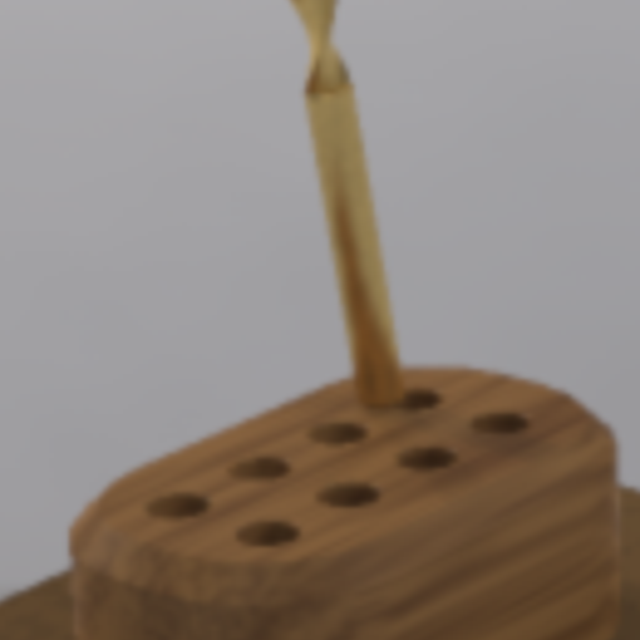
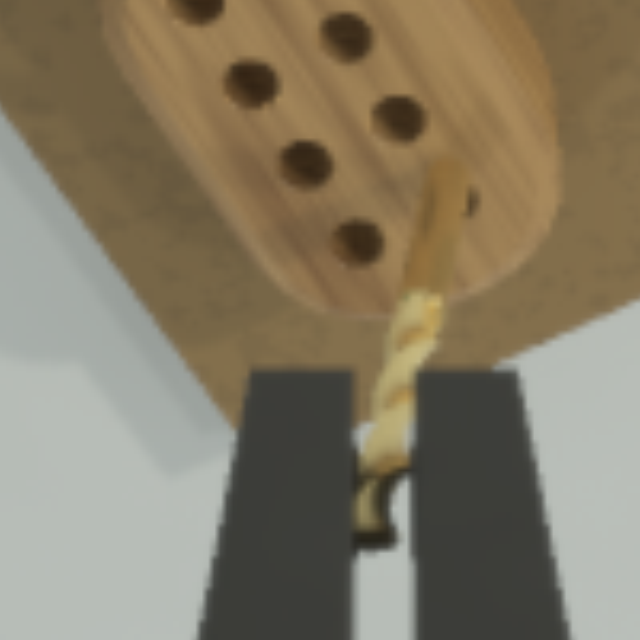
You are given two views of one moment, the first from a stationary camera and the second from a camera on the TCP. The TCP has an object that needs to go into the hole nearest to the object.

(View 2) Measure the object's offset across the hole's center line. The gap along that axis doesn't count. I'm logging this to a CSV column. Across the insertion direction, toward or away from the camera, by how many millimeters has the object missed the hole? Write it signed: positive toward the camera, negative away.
2.3

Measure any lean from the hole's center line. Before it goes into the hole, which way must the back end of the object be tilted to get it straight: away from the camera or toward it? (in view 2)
The back end must be tilted 10° away from the camera.

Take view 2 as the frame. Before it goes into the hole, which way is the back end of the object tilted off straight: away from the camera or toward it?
The back end is tilted 10° toward the camera.

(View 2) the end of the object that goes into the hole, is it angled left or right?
right
